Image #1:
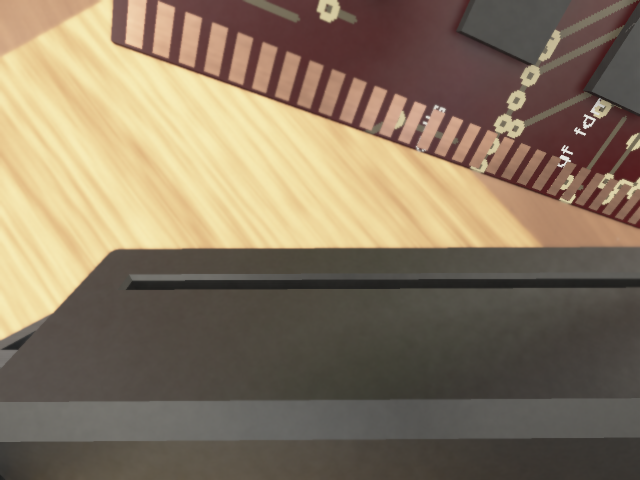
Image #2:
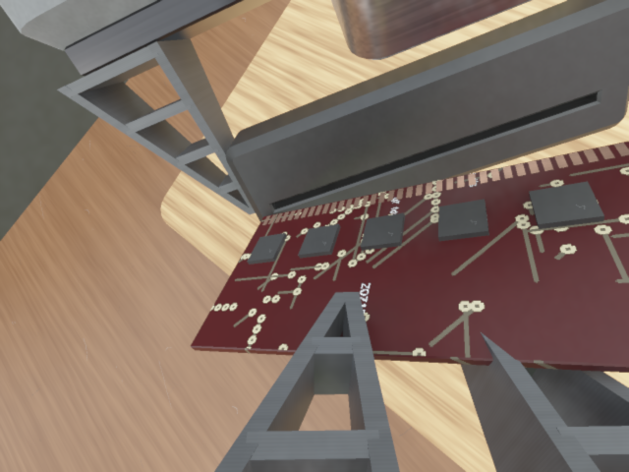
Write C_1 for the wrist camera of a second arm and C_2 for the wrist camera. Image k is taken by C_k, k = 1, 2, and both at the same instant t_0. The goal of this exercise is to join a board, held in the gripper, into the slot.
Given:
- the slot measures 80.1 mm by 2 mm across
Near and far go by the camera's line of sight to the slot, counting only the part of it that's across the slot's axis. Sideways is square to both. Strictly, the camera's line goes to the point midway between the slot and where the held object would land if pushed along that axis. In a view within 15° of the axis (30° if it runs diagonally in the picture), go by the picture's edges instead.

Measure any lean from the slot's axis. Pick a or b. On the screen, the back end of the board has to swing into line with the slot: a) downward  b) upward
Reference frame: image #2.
b

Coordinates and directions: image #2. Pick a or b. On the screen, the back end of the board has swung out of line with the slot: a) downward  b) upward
a

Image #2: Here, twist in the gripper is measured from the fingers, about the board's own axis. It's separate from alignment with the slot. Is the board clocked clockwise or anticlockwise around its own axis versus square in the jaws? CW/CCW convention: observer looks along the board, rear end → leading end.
anticlockwise

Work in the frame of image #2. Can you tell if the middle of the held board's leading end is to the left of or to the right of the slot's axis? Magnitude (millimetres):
left, 5.6 mm

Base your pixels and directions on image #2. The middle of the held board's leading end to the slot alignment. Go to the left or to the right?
right

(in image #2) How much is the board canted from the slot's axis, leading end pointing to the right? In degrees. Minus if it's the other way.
16

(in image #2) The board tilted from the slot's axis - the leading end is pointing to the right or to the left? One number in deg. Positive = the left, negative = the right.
-16

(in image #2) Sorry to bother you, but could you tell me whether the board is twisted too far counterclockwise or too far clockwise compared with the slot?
Counterclockwise

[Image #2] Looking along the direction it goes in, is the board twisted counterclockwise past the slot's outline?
Yes.

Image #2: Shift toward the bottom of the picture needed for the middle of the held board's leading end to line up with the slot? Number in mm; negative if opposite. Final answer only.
-1.8

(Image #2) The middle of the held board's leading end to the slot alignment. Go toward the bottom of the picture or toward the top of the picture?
up

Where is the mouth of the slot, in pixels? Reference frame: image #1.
(437, 280)

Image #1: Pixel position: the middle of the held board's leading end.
(515, 185)

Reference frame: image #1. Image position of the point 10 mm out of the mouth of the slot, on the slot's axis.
(453, 212)

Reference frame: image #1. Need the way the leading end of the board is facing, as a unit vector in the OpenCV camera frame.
[-0.33, 0.85, 0.42]

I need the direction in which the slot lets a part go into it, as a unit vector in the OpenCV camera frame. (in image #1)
[0.00, 0.85, 0.53]

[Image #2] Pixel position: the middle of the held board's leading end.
(410, 188)

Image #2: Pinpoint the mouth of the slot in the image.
(420, 157)

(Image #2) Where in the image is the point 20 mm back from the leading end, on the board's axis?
(402, 257)

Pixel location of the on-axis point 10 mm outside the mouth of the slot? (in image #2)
(433, 174)

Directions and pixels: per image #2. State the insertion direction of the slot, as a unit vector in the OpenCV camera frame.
[-0.01, -0.56, 0.83]

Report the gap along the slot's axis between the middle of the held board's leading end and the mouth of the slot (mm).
13.4 mm

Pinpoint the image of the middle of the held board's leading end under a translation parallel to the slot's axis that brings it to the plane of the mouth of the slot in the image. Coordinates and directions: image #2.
(397, 164)

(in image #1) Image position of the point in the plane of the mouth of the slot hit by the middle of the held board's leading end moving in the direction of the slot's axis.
(483, 281)

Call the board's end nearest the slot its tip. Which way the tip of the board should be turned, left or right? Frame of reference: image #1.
It should be turned to the right.

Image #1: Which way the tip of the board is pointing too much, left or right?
It points too much to the left.

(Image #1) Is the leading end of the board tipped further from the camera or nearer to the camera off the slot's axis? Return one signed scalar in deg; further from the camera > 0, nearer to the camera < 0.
-14

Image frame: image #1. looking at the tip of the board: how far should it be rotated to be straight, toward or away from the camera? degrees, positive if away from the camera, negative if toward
+14°
